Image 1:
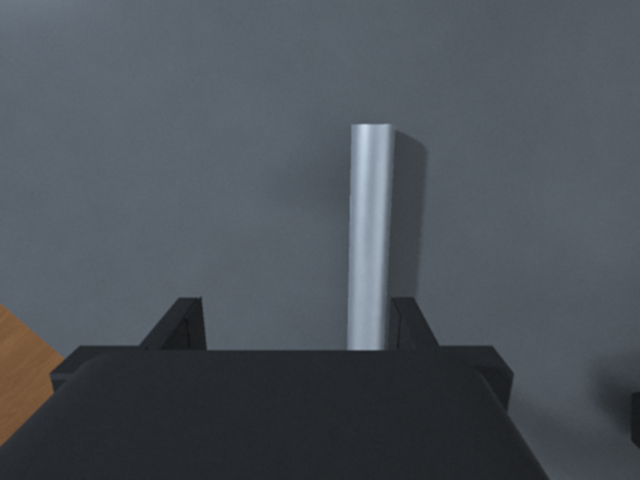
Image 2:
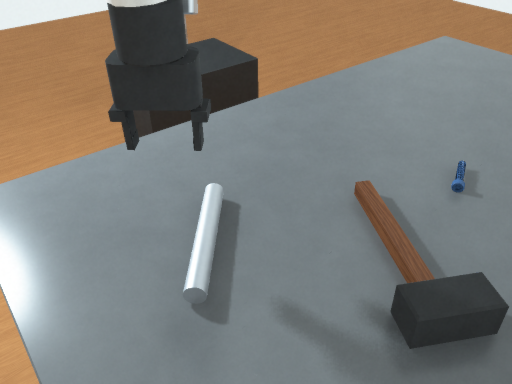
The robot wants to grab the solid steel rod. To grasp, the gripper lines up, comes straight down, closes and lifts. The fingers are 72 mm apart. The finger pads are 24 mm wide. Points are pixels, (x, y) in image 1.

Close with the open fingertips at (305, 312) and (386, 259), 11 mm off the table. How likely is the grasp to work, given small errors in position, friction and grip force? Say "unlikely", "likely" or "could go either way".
unlikely
